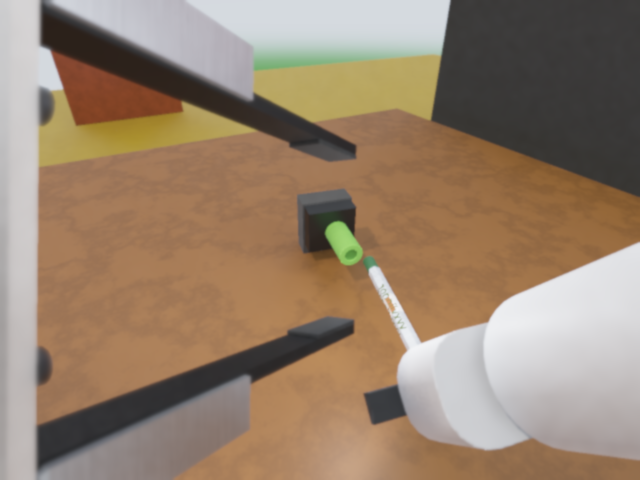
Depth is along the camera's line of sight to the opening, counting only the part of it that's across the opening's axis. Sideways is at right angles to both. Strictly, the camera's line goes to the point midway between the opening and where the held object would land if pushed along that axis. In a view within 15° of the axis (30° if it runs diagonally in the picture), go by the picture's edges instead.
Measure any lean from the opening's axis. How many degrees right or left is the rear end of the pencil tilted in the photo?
4° left.
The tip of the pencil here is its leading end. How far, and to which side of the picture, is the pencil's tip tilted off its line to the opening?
4° to the right
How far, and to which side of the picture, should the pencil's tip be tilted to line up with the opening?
4° to the left
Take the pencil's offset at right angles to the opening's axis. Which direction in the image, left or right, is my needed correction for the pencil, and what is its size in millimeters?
Left, 9.5 mm
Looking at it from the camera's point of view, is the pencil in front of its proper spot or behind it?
behind
